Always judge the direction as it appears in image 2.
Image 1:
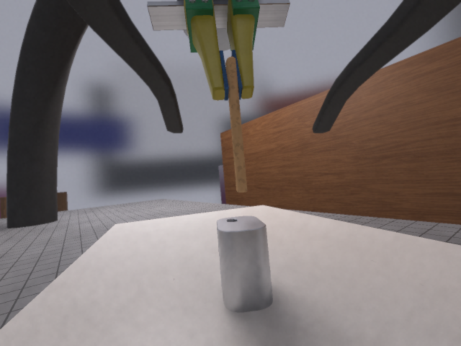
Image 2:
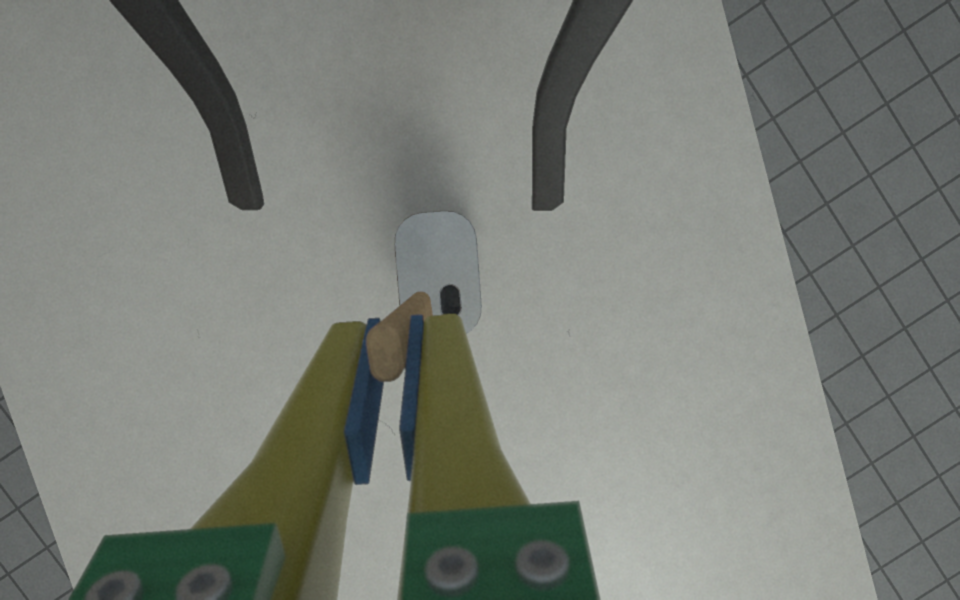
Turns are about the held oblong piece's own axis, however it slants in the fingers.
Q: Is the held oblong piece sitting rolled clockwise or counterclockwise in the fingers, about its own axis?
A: Counterclockwise
